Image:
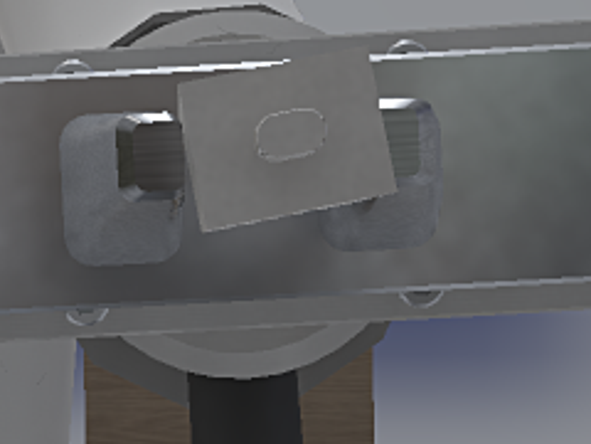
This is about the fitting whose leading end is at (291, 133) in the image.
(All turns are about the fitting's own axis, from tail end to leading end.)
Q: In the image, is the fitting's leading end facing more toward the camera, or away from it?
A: toward

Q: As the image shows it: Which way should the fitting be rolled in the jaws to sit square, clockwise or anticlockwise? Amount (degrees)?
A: clockwise, 8°

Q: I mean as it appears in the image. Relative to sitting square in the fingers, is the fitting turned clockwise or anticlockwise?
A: anticlockwise
